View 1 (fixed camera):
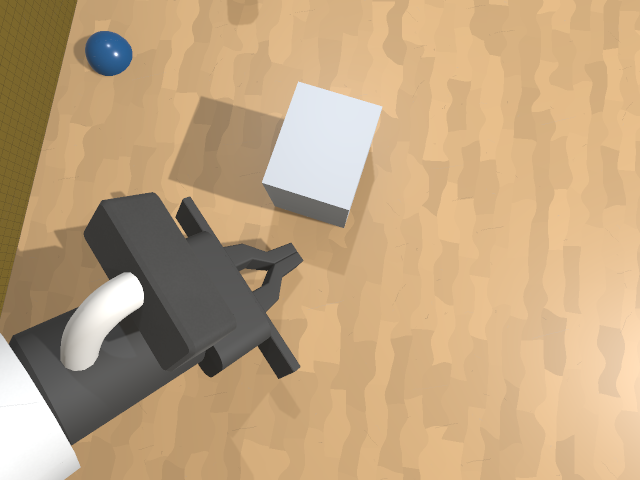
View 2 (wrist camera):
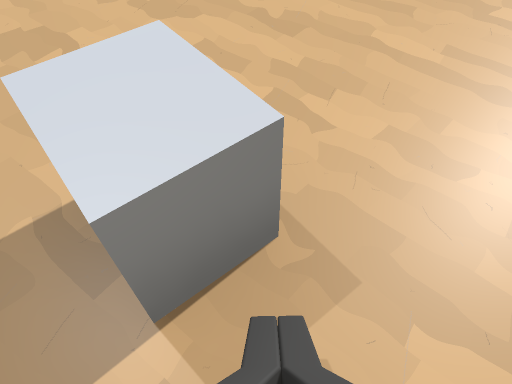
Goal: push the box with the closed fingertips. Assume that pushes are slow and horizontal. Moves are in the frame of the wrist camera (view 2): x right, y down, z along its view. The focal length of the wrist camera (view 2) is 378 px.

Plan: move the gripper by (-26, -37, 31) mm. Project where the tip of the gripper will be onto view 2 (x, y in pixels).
(205, 209)

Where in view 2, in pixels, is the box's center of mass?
(156, 166)

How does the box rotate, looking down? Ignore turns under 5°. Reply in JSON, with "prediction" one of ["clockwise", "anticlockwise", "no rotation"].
{"prediction": "anticlockwise"}
